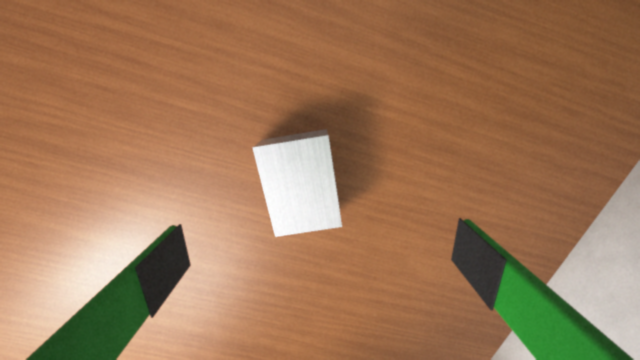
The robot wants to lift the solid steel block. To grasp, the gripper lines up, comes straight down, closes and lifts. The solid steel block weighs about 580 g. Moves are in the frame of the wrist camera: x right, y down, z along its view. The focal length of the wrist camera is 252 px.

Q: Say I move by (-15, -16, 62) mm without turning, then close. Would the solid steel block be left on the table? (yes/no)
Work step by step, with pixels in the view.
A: Open fingertips: (215, 193) and (379, 190)
Their height above the table: 29 mm
Way in: clear.
Between the pads: nothing. They close 4 mm short of it.
Answer: yes

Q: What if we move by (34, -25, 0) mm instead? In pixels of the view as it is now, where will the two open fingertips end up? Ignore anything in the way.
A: (273, 181) and (541, 176)

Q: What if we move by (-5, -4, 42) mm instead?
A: (218, 217) and (405, 213)
